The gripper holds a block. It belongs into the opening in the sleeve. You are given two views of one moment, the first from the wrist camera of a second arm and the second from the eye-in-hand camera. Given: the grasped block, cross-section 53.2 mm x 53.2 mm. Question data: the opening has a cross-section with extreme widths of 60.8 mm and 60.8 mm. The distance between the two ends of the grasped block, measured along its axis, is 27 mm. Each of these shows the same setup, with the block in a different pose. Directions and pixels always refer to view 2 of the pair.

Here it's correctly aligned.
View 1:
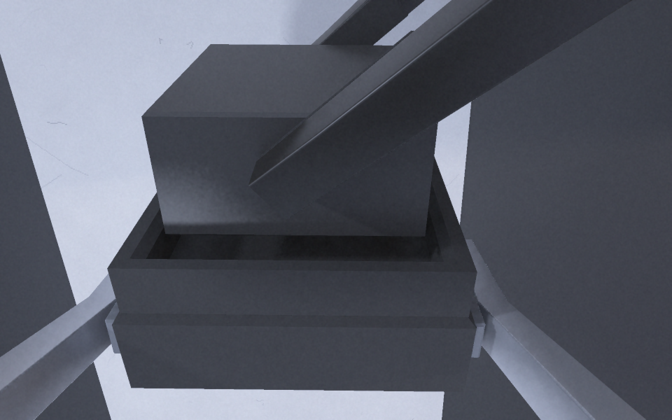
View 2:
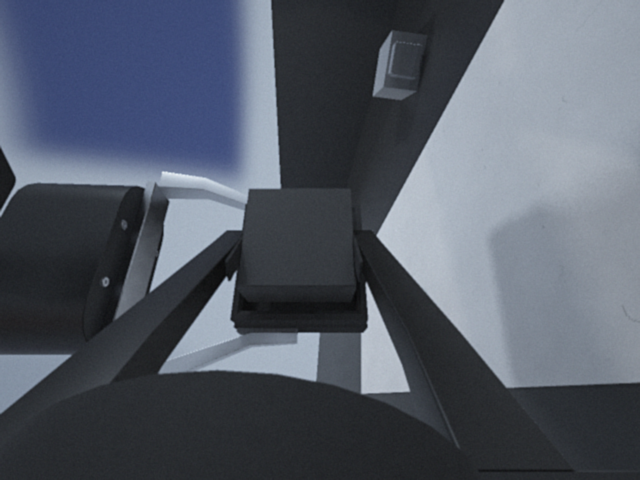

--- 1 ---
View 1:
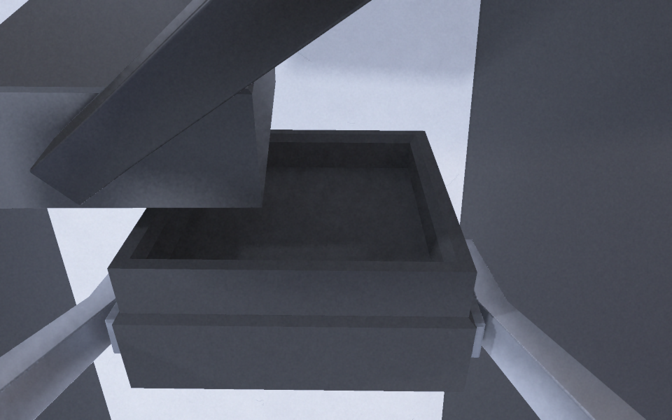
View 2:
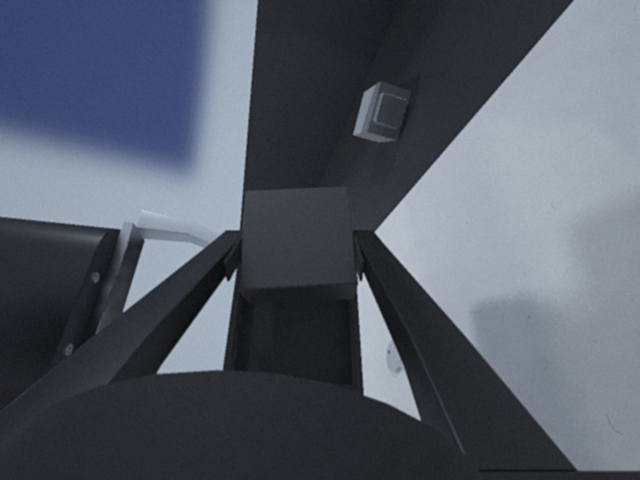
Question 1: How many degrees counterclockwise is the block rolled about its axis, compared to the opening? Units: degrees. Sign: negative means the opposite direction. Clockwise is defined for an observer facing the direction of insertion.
3

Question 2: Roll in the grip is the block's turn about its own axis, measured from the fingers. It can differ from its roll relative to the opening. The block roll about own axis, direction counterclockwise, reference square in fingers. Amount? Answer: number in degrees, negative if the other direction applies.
3

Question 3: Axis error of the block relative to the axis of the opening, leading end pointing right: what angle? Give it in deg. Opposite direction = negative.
10

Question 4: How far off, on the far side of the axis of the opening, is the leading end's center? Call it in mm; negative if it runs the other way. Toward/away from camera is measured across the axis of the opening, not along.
32.5

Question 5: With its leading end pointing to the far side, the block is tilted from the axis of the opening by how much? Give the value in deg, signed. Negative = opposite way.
5

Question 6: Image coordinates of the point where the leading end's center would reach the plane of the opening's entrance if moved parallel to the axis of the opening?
(298, 263)

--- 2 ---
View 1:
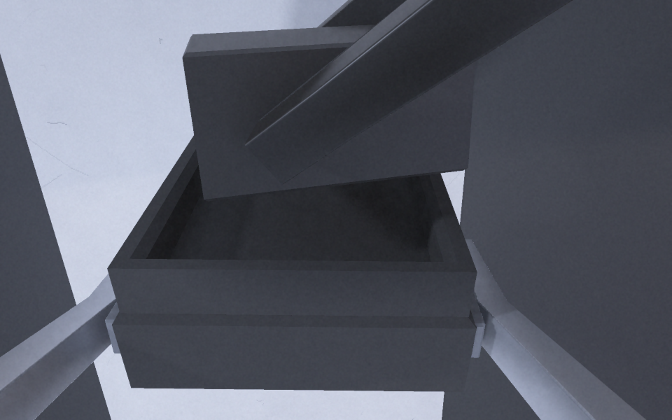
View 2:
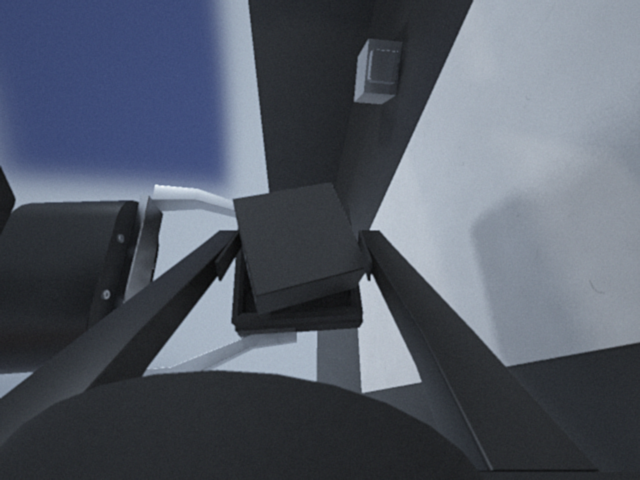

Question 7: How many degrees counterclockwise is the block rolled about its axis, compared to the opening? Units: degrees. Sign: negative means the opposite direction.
14

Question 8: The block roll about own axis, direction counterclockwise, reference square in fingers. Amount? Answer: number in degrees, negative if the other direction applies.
19

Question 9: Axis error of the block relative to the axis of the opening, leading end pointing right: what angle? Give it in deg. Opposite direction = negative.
-8

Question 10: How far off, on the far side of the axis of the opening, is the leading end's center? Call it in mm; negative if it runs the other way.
-3.3

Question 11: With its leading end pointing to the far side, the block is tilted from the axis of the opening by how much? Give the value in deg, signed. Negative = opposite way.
-1

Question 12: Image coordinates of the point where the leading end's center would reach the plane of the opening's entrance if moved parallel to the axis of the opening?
(296, 262)

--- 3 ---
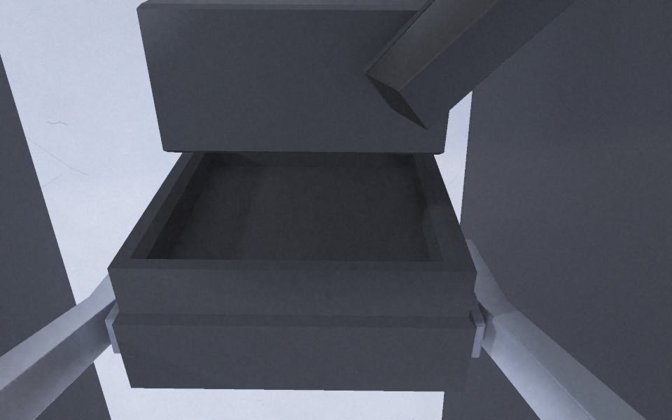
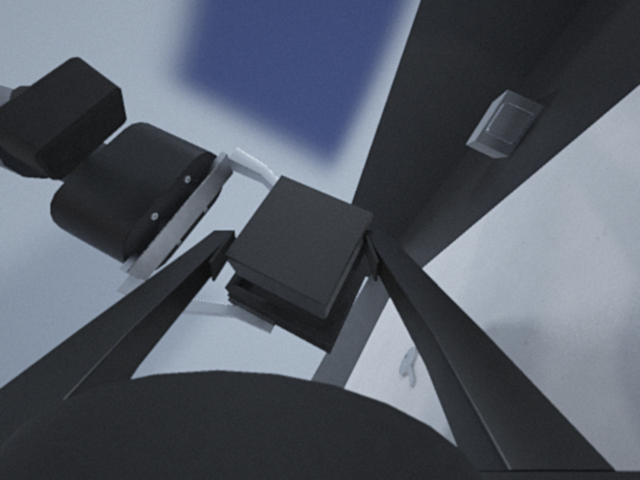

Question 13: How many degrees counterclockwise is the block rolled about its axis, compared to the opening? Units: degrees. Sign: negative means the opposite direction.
0

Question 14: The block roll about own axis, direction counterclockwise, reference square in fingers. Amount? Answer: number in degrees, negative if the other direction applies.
-27

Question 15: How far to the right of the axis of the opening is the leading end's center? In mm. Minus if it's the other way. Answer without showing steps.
0.1

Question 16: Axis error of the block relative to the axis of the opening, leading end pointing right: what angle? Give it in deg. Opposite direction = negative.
0

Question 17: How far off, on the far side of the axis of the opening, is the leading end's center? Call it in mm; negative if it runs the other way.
-2.7

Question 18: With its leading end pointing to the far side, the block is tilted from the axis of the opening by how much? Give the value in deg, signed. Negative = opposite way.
0

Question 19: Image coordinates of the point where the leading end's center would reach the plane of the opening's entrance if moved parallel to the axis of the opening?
(305, 267)

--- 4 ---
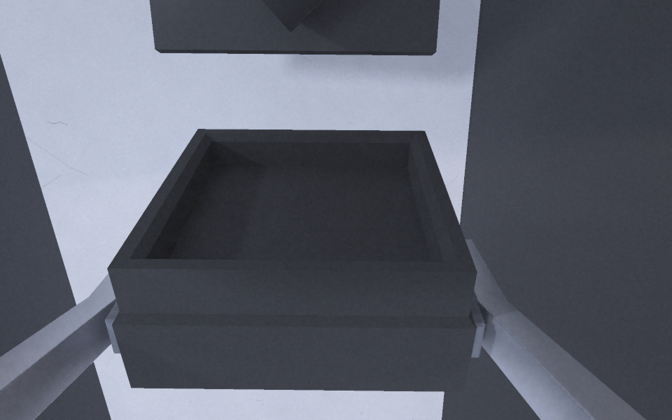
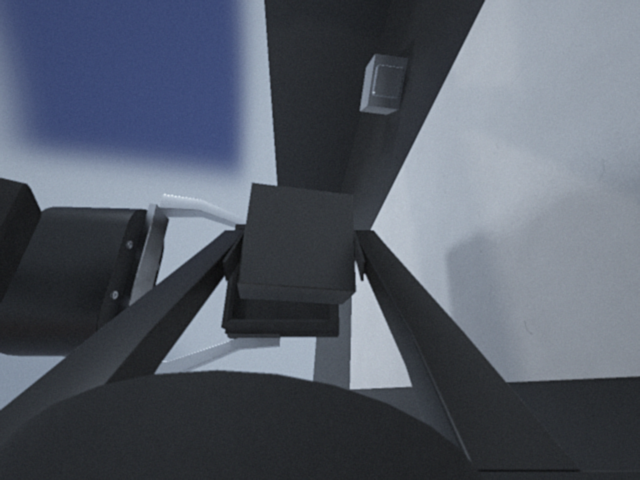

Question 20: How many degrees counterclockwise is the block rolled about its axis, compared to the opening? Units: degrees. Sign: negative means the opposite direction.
-1

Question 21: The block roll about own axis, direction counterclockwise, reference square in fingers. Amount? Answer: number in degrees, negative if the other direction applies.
-1

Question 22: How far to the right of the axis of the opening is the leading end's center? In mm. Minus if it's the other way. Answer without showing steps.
9.9

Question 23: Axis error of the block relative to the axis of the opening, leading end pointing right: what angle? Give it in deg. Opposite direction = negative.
-10

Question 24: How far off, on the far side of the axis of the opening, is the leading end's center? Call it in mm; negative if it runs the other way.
-3.8

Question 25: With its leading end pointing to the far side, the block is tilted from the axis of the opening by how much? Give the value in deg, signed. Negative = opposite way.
3

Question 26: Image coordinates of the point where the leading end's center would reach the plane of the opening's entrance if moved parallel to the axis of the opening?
(298, 272)
